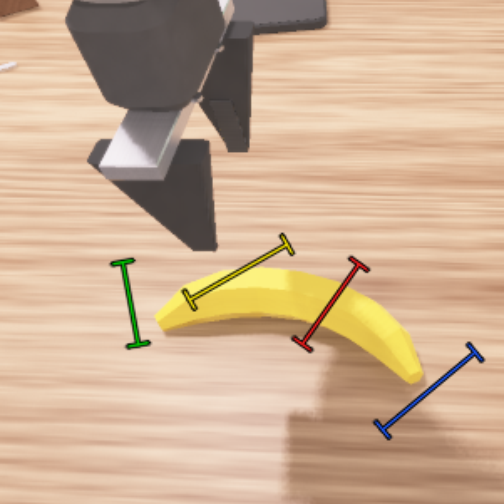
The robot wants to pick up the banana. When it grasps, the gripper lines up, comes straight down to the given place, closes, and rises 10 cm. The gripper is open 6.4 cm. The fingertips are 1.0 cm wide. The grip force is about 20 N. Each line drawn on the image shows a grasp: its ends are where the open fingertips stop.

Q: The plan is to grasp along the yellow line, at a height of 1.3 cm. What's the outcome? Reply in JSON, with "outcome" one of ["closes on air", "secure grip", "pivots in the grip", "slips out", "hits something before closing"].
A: {"outcome": "hits something before closing"}
